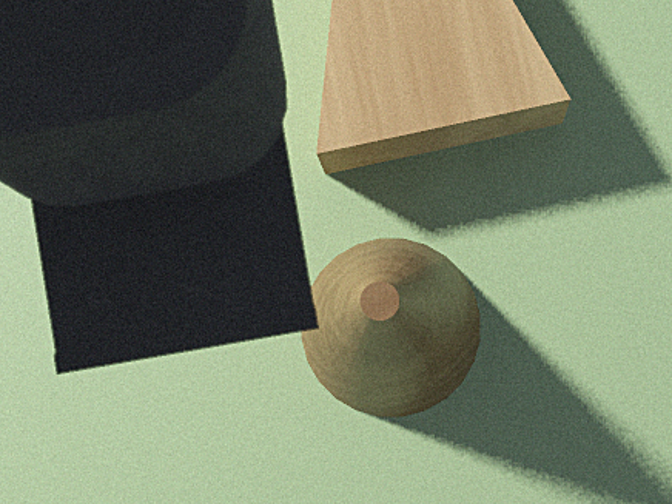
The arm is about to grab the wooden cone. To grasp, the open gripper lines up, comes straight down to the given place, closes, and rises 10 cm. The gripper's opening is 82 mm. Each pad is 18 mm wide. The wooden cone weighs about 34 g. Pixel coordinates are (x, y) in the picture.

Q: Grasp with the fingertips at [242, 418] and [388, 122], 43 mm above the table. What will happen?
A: A finger catches its edge, and pushes it aside.
